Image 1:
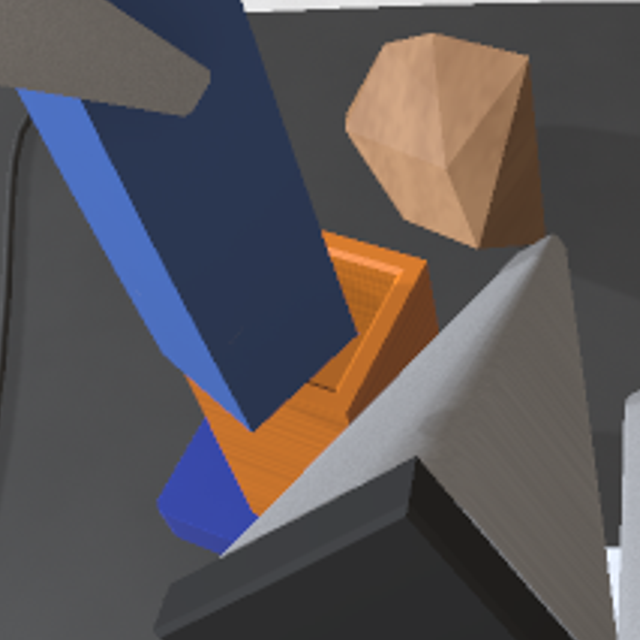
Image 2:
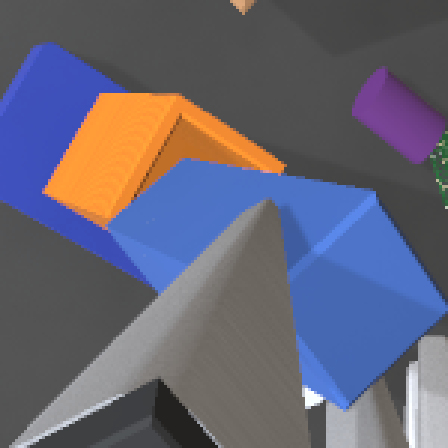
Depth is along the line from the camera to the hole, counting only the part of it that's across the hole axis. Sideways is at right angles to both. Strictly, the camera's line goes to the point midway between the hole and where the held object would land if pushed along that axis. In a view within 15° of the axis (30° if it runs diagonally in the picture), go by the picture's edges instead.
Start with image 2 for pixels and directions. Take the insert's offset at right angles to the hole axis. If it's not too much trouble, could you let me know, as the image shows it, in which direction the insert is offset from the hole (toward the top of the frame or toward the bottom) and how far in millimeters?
Toward the bottom of the frame, 11.3 mm
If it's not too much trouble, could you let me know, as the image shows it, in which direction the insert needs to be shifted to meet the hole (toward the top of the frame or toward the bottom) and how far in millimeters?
Toward the top of the frame, 11.3 mm
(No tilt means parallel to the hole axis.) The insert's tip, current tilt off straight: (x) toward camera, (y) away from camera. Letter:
y
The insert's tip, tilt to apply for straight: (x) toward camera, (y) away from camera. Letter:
x
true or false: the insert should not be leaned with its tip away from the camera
true
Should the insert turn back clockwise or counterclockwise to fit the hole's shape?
counterclockwise
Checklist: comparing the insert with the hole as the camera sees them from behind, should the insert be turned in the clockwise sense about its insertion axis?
No
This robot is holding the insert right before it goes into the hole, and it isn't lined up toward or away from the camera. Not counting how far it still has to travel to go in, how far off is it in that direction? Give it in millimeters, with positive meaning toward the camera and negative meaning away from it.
+4.5 mm
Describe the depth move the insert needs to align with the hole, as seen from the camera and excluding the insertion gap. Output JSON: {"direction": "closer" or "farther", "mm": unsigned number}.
{"direction": "farther", "mm": 4.5}
